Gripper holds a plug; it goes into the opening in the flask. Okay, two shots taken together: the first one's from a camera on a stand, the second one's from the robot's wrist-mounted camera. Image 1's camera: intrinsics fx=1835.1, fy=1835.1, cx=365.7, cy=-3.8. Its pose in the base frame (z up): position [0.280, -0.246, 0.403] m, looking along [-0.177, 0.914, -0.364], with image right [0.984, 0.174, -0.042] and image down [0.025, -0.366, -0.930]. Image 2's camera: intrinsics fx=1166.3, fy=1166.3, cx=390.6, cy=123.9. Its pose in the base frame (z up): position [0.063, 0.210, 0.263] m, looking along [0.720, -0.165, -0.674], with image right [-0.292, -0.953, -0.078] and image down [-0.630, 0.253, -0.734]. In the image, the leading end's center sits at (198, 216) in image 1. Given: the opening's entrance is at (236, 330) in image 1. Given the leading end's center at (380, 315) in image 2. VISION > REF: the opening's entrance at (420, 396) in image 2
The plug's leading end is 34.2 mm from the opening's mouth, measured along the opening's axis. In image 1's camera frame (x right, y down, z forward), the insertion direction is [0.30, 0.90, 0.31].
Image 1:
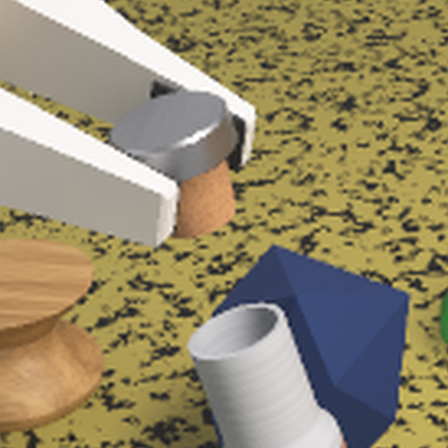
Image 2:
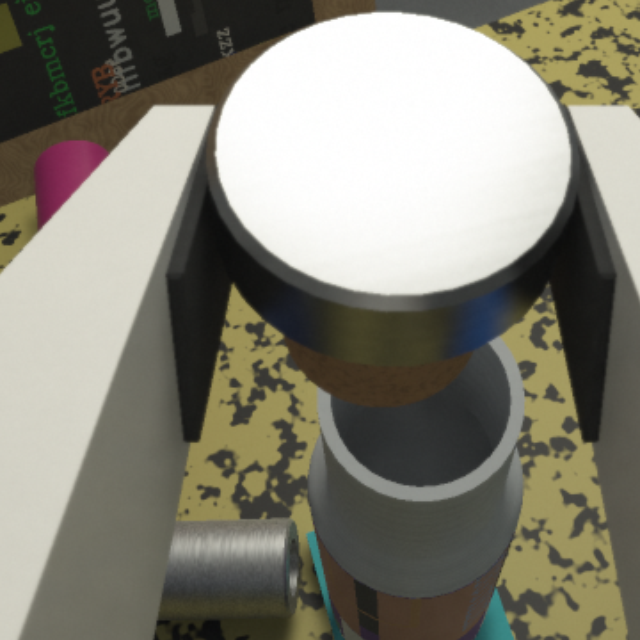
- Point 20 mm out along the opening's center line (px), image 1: (213, 270)
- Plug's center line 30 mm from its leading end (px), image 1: (168, 124)
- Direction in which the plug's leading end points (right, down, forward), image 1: [0.23, 0.89, 0.39]
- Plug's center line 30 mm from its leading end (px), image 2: (393, 152)
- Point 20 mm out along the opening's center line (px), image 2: (424, 339)
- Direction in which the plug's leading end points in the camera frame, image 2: [-0.05, 0.62, 0.78]
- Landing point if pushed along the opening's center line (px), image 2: (382, 417)
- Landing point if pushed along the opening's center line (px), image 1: (236, 320)
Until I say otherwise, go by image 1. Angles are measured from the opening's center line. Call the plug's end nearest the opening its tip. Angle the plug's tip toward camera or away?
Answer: toward
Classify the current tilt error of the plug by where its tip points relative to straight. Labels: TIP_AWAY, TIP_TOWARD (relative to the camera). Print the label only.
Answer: TIP_AWAY
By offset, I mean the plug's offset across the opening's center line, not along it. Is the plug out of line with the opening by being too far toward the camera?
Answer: No
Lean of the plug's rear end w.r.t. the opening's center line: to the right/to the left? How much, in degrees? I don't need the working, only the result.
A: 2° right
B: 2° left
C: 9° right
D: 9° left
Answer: A
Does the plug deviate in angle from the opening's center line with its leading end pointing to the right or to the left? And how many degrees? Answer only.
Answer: Left, 2°
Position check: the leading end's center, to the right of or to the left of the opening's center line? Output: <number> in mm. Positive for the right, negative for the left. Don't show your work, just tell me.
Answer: 1.2
